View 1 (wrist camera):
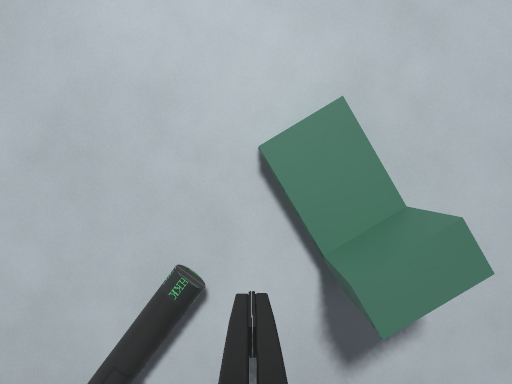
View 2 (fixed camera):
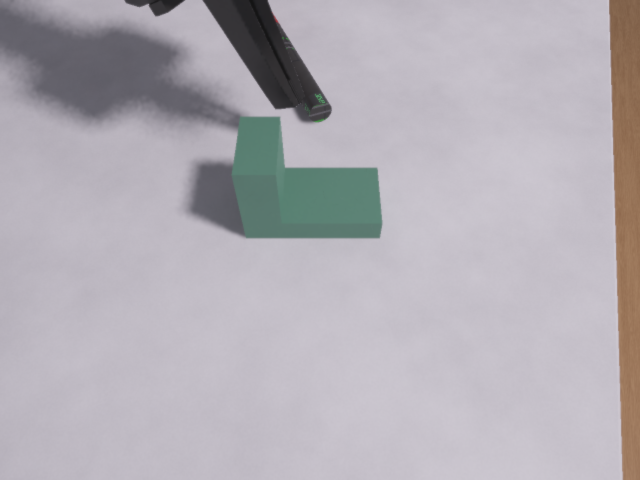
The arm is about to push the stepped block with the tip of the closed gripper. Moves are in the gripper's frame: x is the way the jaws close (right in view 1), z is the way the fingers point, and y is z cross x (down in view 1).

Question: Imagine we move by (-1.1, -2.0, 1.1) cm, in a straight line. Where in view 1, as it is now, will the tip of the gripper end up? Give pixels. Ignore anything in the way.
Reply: (221, 247)

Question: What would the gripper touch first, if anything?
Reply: Nothing

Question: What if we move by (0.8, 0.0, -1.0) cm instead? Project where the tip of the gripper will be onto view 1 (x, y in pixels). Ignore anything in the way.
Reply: (275, 328)

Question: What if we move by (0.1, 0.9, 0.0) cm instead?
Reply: (254, 322)

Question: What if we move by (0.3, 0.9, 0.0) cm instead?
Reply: (260, 322)

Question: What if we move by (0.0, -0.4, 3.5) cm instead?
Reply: (250, 239)

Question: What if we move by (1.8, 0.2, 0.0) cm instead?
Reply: (299, 309)
